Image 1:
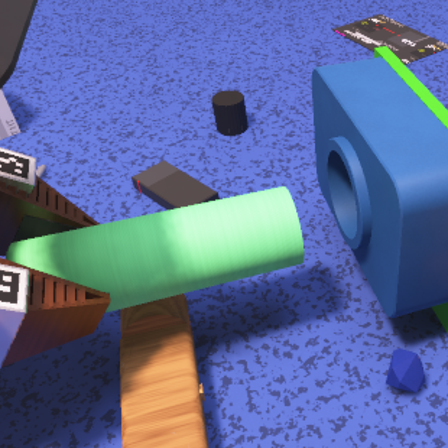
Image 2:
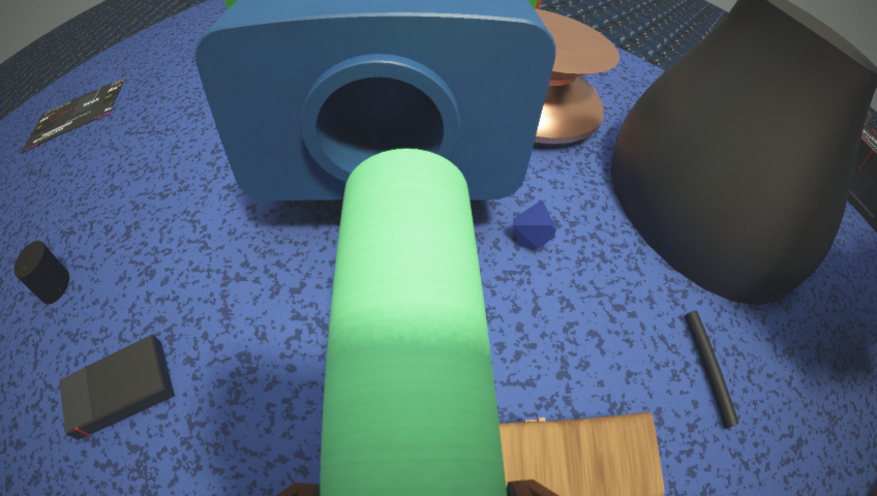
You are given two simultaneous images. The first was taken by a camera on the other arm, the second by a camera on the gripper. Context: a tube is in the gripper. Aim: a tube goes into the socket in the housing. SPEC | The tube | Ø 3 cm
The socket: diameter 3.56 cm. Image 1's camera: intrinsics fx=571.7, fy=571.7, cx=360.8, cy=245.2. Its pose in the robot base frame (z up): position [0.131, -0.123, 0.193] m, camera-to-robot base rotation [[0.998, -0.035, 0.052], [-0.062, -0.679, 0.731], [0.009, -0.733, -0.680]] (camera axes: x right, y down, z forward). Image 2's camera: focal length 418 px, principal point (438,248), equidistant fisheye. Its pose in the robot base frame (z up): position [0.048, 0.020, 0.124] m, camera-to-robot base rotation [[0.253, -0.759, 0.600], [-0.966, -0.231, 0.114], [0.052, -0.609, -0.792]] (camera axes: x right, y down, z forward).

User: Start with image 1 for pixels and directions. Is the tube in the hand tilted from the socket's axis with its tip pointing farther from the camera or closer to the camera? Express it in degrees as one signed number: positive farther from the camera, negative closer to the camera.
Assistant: 1

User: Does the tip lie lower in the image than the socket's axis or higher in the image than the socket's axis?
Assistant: Lower

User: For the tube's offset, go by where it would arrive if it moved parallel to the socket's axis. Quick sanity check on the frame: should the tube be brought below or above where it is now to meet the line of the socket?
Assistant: Above

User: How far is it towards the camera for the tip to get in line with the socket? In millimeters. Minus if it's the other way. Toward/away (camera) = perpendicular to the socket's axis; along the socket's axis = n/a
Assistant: -4.0

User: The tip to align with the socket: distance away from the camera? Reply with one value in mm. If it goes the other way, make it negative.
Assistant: 4.0
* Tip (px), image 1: (292,225)
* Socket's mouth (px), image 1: (341,195)
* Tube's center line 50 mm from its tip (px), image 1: (155,256)
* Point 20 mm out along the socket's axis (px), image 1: (292,206)
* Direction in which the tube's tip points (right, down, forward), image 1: [0.93, -0.23, 0.28]
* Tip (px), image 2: (406,197)
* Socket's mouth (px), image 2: (379,132)
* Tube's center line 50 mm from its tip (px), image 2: (409,401)
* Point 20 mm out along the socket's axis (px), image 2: (374,182)
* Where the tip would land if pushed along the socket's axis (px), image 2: (407,140)
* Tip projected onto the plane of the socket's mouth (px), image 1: (348,212)

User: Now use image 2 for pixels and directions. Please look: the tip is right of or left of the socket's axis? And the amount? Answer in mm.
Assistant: Right, 7.9 mm
